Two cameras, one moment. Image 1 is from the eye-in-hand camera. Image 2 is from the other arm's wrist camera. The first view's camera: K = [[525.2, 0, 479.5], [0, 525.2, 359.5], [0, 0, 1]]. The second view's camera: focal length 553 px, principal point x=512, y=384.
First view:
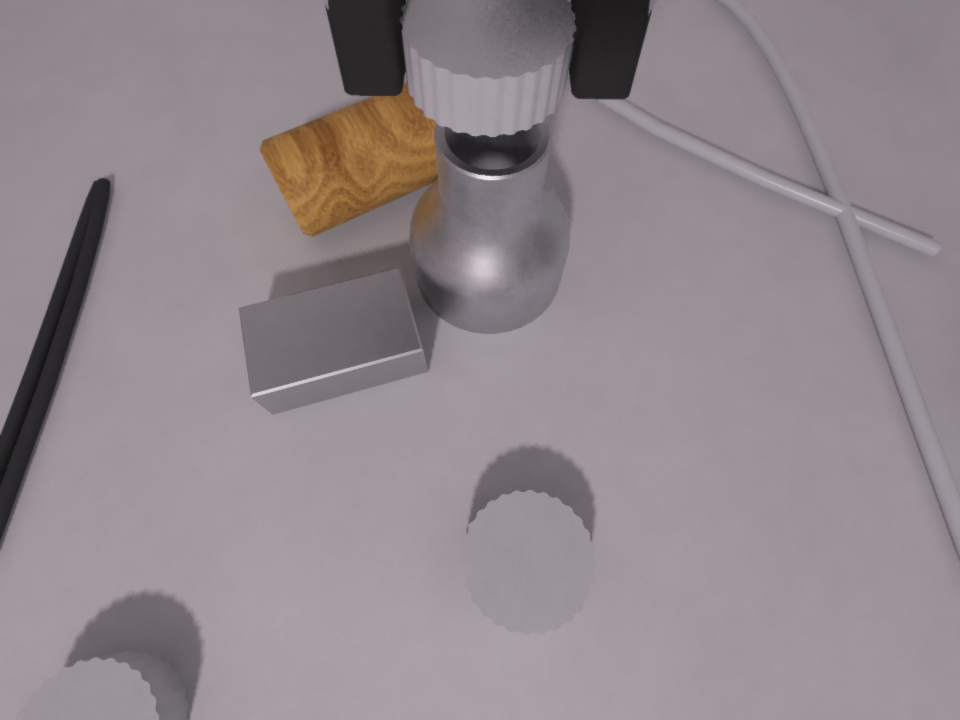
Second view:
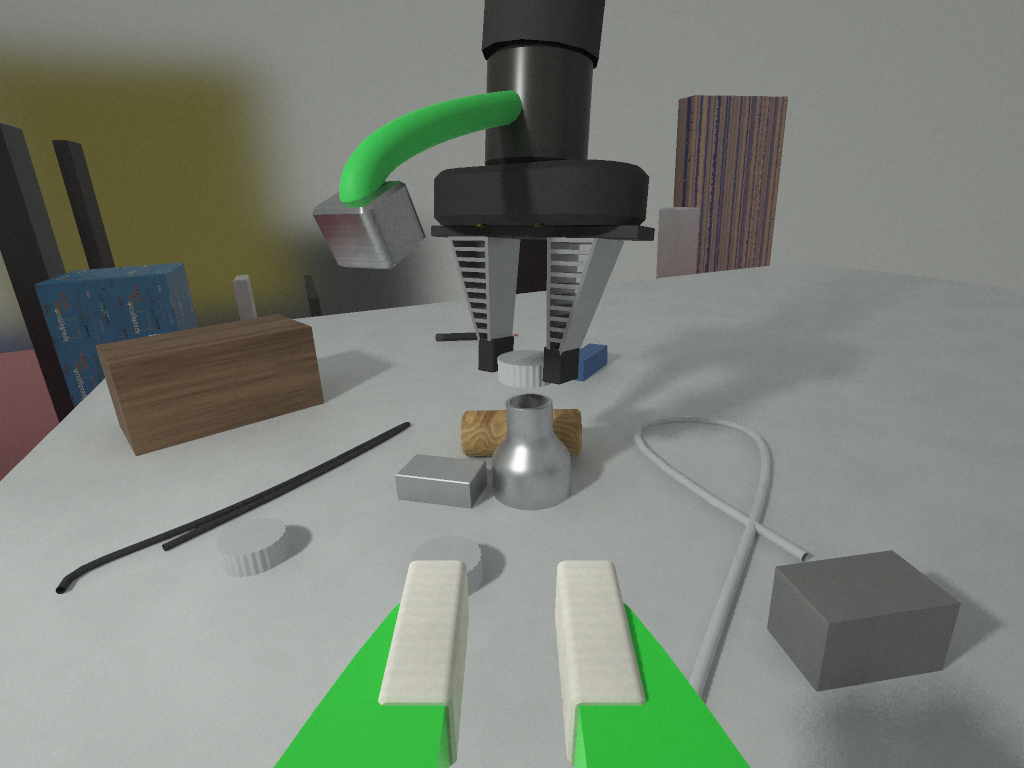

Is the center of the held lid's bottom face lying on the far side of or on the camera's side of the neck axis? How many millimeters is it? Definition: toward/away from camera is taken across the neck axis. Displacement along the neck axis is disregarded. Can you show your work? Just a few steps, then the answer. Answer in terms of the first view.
The first view: bottom at x=486, y=78, neck at x=493, y=131
The second view: bottom at x=526, y=378, neck at x=529, y=400
Let g be the gap along the axis, d the offset away from the first view's camera, and s the offset to the right in the first view
s ≈ -1.7 mm
In the first view it looks 9.7 mm out along the axis: 0.72 g + 0.69 d + 0.01 s = 9.7
In the second view it looks 12.3 mm out along the axis: 0.93 g + 0.3 d - 0.2 s = 12.3
Solving: g = 12.5 mm, d = 1.0 mm
So: Far side, 1.0 mm

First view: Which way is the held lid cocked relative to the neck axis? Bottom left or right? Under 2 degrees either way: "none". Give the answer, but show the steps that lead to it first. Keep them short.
Bottom at x=486, y=78
10 mm back along its center line: x=488, y=29
If it were straight, that would be at x=487, y=30
The difference has a component of 1.1 px right
At about 5.46 px/mm, that's 1.1 / 5.46 = 0.2 mm
Its upper end leans asin(0.2 / 10) = 1° that way, so its bottom points left
So: none

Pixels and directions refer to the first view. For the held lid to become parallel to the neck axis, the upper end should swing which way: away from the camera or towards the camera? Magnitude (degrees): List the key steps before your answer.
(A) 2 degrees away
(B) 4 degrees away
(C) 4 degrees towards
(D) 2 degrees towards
If it were straight, the held lid would be seen about 51° from end-on
It's seen about 53° from end-on
Its upper end leans 53 - 51 = 2° away from the camera, so its bottom points towards the camera
So: D
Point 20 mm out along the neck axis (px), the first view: x=495, y=47
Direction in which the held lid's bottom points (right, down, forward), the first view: [-0.02, 0.41, 0.91]
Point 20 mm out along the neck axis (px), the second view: x=527, y=366
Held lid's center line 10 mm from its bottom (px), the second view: x=526, y=361
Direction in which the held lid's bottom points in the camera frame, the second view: [0.01, 0.95, 0.32]
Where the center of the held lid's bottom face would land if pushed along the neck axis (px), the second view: x=527, y=399
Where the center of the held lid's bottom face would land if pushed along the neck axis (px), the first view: x=485, y=128

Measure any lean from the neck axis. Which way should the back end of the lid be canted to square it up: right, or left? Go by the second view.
It should be canted left.

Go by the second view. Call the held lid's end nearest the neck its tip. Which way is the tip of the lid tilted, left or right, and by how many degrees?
Left, 2 degrees
